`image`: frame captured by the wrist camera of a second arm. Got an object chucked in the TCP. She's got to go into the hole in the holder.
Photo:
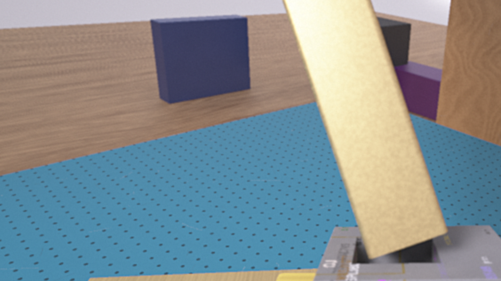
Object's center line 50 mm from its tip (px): (344, 52)
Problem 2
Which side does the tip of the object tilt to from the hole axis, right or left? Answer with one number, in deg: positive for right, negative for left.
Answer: 18
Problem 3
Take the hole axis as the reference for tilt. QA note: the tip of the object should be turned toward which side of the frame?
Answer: Left
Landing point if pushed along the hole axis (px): (405, 250)
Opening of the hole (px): (395, 249)
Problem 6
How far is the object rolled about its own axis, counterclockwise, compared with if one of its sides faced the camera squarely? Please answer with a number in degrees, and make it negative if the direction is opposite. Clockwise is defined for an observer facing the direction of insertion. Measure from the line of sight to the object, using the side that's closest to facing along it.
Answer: 0
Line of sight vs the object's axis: 77°
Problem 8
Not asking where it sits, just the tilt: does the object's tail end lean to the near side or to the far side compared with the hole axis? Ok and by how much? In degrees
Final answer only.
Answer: Far side, 3°
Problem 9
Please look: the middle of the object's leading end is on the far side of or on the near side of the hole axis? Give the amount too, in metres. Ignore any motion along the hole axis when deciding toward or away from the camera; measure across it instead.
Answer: Near side, 0.0010 m
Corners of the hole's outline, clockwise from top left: (356, 238), (432, 237), (441, 263), (351, 264)
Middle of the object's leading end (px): (405, 236)
